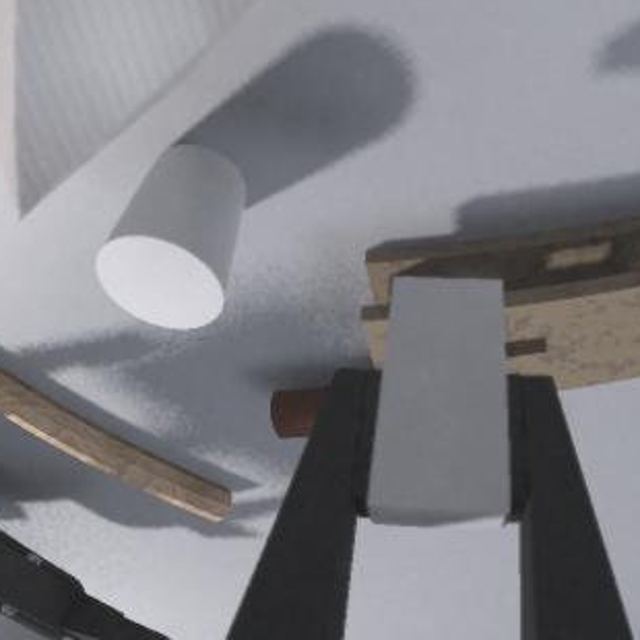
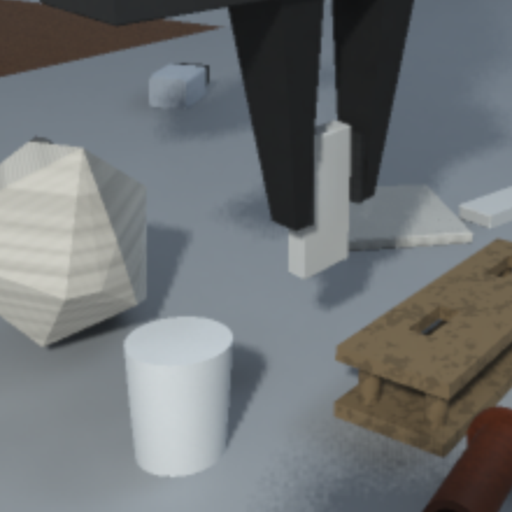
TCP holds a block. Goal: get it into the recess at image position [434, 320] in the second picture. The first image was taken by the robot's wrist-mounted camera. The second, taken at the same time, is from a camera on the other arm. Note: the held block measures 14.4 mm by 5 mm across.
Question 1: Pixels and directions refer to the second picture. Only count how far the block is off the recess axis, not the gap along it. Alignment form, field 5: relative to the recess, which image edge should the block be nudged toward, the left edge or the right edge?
Right edge
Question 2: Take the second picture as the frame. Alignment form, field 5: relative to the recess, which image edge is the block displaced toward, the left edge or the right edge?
Left edge
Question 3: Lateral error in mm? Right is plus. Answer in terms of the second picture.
-27.3 mm
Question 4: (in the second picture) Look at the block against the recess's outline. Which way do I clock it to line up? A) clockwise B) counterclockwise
B
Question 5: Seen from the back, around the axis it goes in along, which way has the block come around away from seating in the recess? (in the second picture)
Clockwise
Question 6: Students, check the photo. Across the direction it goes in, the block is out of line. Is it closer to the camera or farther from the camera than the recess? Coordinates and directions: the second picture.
Farther
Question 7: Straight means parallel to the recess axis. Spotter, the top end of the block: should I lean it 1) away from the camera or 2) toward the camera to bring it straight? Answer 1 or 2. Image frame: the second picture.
1
